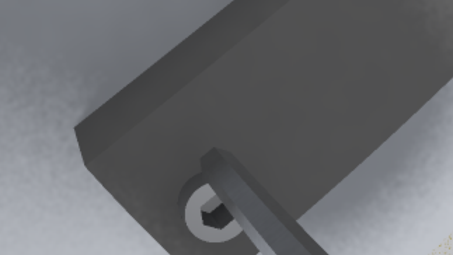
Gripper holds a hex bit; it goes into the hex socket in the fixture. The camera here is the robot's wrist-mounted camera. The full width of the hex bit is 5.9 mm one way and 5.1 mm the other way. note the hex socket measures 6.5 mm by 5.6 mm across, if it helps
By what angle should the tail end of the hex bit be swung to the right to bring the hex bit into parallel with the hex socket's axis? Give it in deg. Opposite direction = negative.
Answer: 0
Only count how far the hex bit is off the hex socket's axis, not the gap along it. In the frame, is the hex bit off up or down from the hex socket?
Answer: up
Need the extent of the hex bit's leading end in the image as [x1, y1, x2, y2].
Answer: [199, 146, 232, 179]
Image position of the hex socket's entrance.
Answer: (218, 212)
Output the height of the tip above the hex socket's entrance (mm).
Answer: 1
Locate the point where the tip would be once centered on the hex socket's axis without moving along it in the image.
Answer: (220, 215)
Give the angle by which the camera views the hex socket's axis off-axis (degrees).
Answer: 28
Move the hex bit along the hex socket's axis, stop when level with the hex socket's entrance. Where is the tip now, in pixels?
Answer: (213, 160)
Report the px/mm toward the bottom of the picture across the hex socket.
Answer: 5.5
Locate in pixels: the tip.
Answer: (216, 163)
